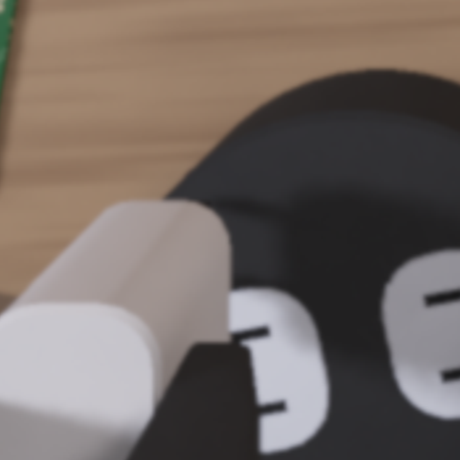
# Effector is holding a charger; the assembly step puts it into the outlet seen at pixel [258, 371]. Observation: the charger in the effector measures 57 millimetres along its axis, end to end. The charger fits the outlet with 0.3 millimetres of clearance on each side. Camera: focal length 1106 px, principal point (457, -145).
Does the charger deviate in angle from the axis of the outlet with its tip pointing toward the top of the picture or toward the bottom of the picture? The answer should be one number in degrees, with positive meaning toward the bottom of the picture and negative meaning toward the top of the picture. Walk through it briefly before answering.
Tip at (191, 245)
50 mm back along its center line: (86, 398)
If it were straight, that would be at (55, 408)
The difference has a component of 10.7 px toward the top of the picture
At about 8.61 px/mm, that's 10.7 / 8.61 = 1.2 mm
Its rear end leans asin(1.2 / 50) = 1° that way, so its tip points toward the bottom of the picture
Answer: 1
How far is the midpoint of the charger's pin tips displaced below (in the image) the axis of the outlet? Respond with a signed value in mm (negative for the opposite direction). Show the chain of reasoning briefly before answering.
Tip at (191, 245), outlet at (258, 371)
Gap along the axis ≈ 5.7 mm
Pushed straight in, it lands at (202, 231)
Its miss has a component of 138.1 px toward the top of the picture
Scale that way ≈ 6.0 px/mm
Offset = 138.1 / 6.0 = 23.0 mm
Answer: -23.0
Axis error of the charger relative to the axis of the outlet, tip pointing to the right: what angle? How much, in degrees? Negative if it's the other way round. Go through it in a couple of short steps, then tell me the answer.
Tip at (191, 245)
50 mm back along its center line: (86, 398)
If it were straight, that would be at (55, 408)
The difference has a component of 30.3 px to the right
At about 8.48 px/mm, that's 30.3 / 8.48 = 3.6 mm
Its rear end leans asin(3.6 / 50) = 4° that way, so its tip points to the left
Answer: -4
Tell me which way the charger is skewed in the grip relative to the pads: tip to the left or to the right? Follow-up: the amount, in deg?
0°
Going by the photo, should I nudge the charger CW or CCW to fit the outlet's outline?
Nudge it 12° CCW.
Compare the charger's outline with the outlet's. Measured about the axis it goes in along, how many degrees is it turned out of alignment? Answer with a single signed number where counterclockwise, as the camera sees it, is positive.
-12 degrees
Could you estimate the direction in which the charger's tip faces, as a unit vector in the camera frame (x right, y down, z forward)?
[0.00, 0.00, 1.00]
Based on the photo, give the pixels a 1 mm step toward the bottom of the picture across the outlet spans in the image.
6.0
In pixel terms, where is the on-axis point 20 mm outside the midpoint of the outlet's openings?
(224, 438)
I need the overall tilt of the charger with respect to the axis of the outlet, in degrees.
4
